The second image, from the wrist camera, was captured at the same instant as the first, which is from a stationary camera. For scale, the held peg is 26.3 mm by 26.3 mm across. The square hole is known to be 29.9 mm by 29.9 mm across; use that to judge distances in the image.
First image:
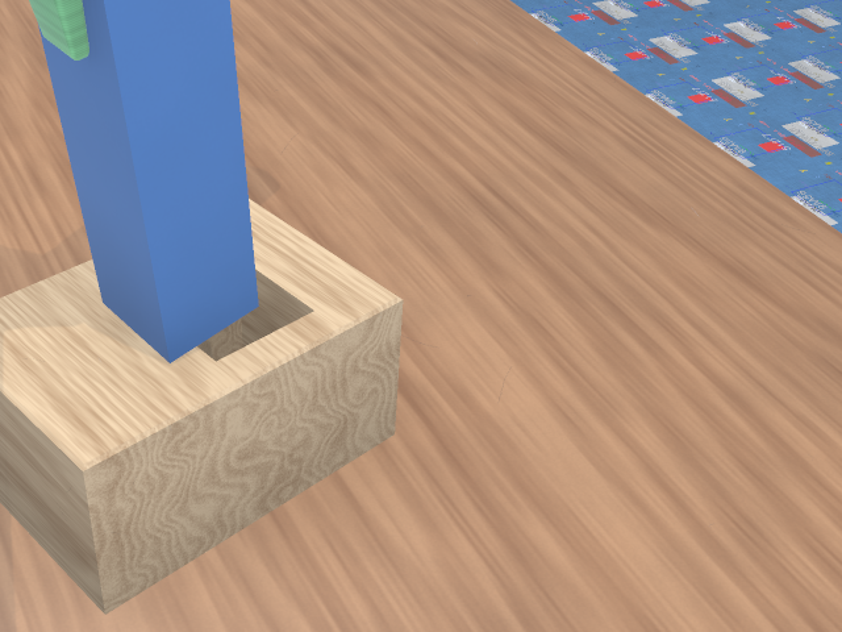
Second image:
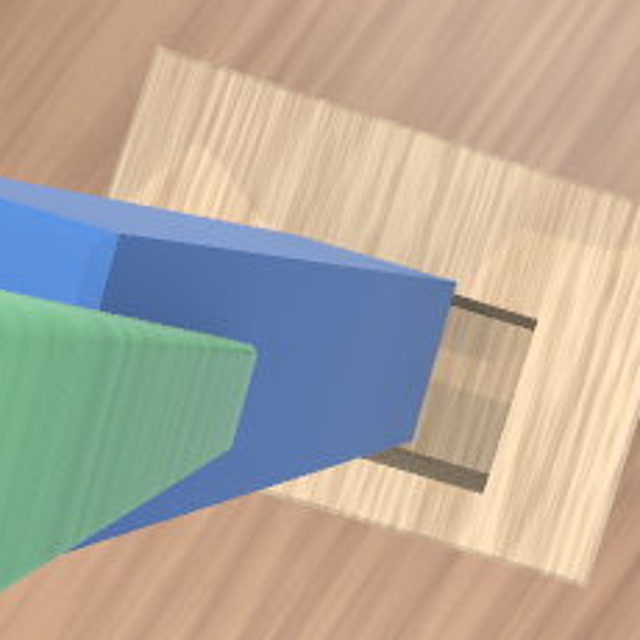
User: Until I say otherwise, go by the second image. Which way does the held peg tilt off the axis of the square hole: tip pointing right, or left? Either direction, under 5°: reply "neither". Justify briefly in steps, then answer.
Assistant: Tip at (358, 338)
30 mm back along its center line: (286, 340)
If it were straight, that would be at (322, 327)
The difference has a component of 36.2 px left
At about 7.56 px/mm, that's 36.2 / 7.56 = 4.8 mm
Its rear end leans asin(4.8 / 30) = 9° that way, so its tip points right
Final answer: right
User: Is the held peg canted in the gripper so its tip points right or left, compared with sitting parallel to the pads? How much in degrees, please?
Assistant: 0°
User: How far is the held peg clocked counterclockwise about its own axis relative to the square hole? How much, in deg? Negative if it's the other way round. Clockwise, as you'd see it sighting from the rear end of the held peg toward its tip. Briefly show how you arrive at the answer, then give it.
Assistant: Across its tip, its midline runs from (338, 409) to (378, 266)
Matched to the square hole, that would run from (337, 409) to (379, 266)
So it's rolled about 1° counterclockwise
Final answer: +1
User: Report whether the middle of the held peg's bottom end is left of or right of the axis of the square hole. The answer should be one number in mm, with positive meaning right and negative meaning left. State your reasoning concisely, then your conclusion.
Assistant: Tip at (358, 338), square hole at (422, 379)
Gap along the axis ≈ 3.0 mm
Pushed straight in, it lands at (361, 339)
Its miss has a component of 60.5 px left
Scale that way ≈ 6.28 px/mm
Offset = 60.5 / 6.28 = 9.6 mm
Final answer: -9.6
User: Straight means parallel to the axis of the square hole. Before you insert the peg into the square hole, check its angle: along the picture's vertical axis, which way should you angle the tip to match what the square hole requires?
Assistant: Down
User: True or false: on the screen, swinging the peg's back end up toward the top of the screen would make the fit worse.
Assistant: False
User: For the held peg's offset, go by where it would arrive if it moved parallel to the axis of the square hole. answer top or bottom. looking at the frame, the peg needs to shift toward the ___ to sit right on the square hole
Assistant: bottom
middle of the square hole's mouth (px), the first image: (228, 306)
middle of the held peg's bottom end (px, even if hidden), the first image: (181, 308)
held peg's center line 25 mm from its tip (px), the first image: (168, 231)
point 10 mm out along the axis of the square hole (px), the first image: (226, 273)
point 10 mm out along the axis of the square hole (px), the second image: (414, 378)
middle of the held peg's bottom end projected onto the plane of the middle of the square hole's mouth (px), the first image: (182, 317)
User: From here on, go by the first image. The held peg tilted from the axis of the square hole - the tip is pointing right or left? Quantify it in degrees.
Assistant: 3° right
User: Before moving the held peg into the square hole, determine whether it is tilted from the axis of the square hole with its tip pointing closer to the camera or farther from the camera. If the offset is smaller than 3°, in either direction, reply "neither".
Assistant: farther
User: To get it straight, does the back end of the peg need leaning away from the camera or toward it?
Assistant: Away from the camera
